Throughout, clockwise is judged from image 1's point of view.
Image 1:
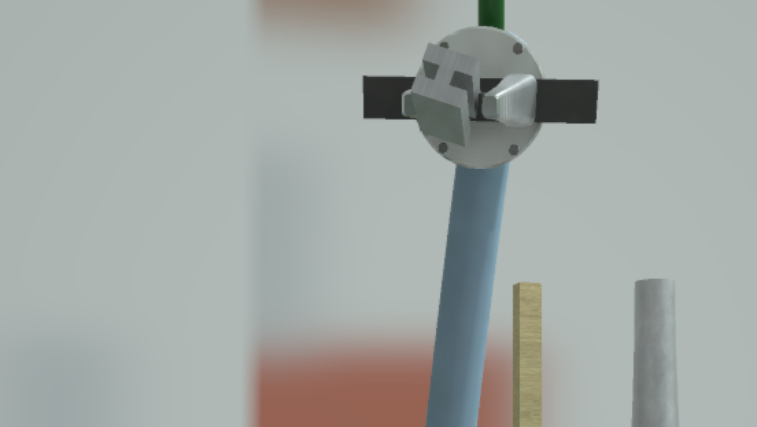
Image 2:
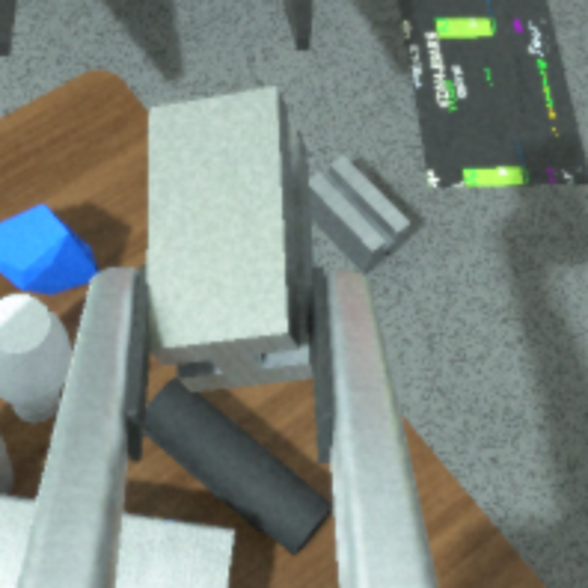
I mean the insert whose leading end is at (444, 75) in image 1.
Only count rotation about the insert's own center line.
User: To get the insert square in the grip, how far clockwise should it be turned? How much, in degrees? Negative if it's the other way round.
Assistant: -17
